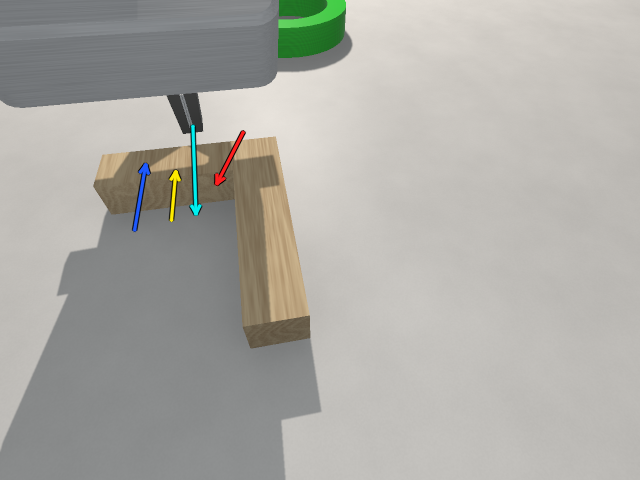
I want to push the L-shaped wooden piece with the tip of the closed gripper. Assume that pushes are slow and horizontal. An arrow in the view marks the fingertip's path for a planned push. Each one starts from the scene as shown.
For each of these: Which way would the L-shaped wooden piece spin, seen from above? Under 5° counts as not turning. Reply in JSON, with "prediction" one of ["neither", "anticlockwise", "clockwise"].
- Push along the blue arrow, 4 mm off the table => {"prediction": "clockwise"}
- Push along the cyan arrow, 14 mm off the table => {"prediction": "anticlockwise"}
